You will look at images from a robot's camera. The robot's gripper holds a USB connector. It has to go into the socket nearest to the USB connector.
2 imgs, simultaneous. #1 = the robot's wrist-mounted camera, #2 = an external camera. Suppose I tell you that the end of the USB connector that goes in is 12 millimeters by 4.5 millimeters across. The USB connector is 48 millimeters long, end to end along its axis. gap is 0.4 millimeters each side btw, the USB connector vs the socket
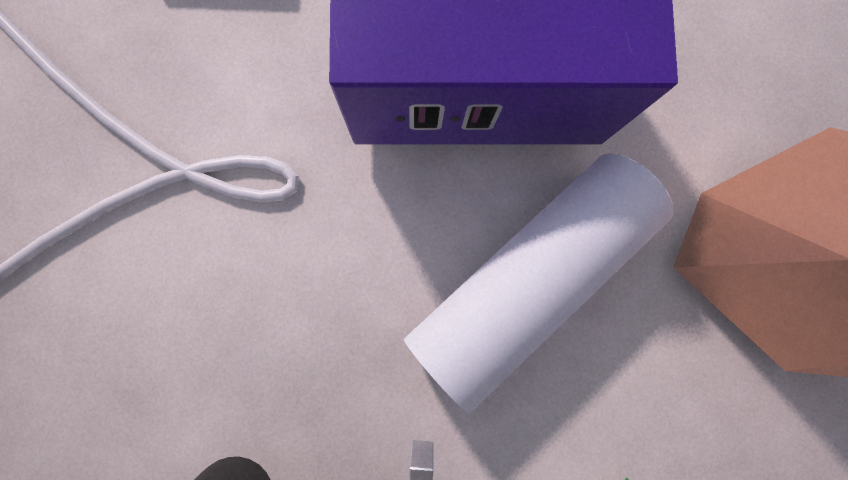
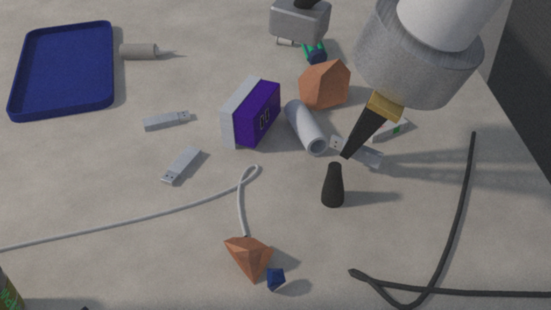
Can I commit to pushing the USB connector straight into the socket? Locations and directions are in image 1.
Not yet. Tilt the USB connector's tail end 5° right and 7° towards the camera, pivoting on its tip. Move the USB connector 0.14 cm right and 0.07 cm towards the camera. Then slide it straight in.
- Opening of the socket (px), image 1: (426, 117)
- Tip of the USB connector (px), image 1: (422, 453)
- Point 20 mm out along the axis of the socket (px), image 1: (427, 211)
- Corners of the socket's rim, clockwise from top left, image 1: (413, 106), (440, 106), (437, 128), (413, 128)
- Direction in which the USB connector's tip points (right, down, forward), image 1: [0.07, -1.00, -0.02]
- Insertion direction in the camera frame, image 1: [-0.01, -0.99, 0.11]
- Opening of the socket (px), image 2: (262, 122)
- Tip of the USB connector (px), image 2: (330, 140)
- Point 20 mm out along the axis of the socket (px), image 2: (281, 126)
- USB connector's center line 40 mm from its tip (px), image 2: (372, 157)
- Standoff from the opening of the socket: 6.80 cm
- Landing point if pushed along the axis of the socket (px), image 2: (261, 123)
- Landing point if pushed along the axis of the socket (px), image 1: (419, 119)

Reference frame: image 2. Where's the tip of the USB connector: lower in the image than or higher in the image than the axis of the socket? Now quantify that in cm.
Lower, 0.14 cm

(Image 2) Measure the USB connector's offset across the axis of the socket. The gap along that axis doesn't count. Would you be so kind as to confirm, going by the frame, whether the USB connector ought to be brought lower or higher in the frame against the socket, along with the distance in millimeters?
Higher, 1.4 mm

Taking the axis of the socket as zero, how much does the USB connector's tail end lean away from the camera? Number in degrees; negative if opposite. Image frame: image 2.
1
